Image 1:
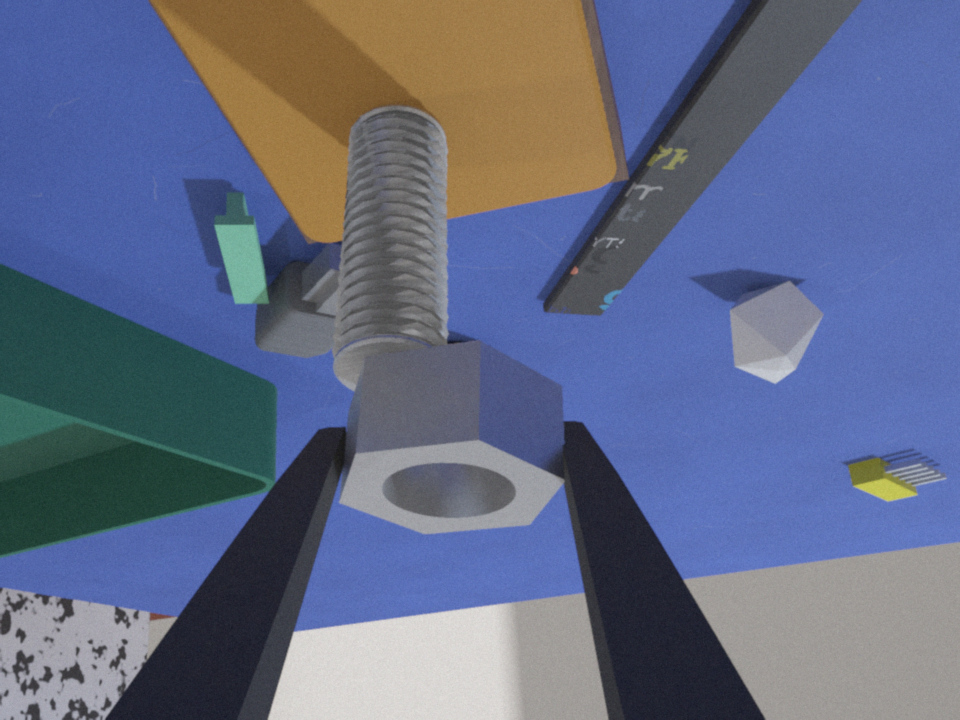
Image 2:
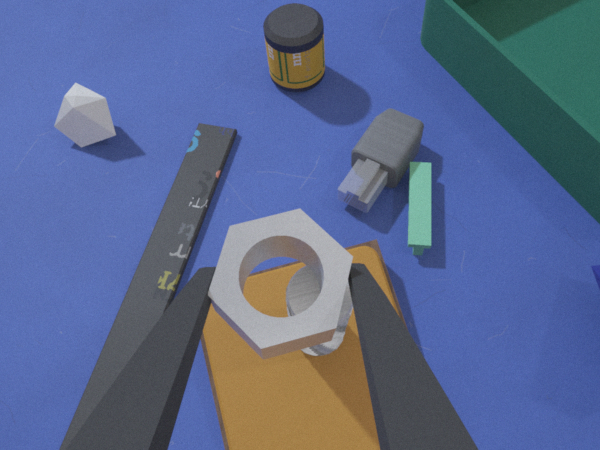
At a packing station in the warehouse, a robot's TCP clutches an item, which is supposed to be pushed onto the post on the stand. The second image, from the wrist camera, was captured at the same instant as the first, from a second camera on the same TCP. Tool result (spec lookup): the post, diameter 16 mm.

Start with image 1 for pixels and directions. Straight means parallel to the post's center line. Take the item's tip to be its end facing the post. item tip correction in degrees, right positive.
-2

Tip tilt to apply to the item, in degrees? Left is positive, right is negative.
+2°

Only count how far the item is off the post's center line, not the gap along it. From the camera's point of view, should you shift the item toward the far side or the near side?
The far side

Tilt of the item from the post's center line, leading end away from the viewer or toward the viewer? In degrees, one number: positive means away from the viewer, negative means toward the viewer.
-1
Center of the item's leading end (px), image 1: (452, 397)
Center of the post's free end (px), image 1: (389, 372)
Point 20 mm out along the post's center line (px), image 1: (384, 507)
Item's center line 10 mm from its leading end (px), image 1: (449, 465)
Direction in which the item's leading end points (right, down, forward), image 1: [0.02, -0.85, 0.53]
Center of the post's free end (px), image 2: (320, 294)
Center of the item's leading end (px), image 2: (281, 293)
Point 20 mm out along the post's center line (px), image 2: (322, 270)
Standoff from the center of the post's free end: 4.6 mm
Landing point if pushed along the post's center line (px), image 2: (282, 298)
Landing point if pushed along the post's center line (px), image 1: (452, 367)
